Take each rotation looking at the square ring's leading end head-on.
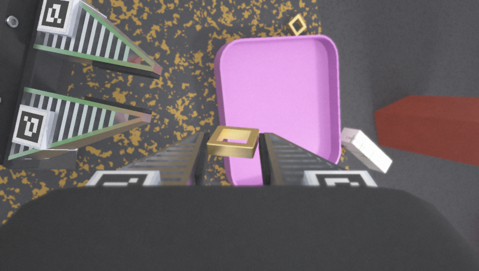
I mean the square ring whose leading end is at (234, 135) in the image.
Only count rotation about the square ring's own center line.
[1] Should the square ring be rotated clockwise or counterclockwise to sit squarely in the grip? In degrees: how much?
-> counterclockwise, 11.3°
